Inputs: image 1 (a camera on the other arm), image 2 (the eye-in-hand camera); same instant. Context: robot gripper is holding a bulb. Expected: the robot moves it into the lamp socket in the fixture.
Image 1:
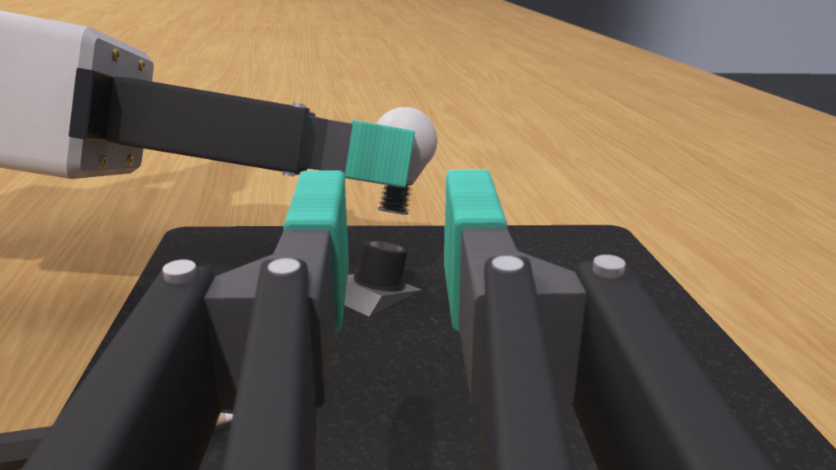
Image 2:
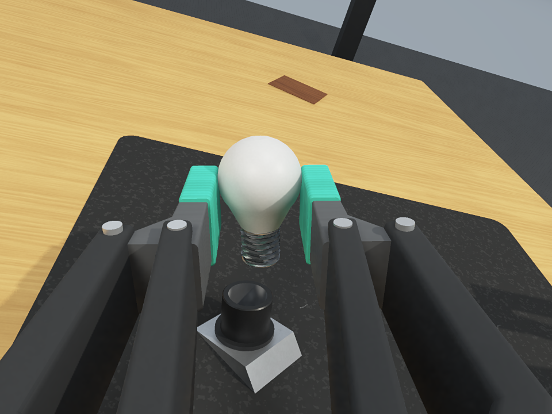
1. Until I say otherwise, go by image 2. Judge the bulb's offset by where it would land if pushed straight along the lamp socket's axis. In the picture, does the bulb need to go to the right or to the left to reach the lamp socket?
It needs to go to the left.

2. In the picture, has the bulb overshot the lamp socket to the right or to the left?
It has overshot to the right.

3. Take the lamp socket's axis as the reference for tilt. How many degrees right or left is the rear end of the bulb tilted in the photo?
5.6° left.

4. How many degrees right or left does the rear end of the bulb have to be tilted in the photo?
5.6° right.

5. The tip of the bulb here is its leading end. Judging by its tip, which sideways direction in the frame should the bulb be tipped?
Left
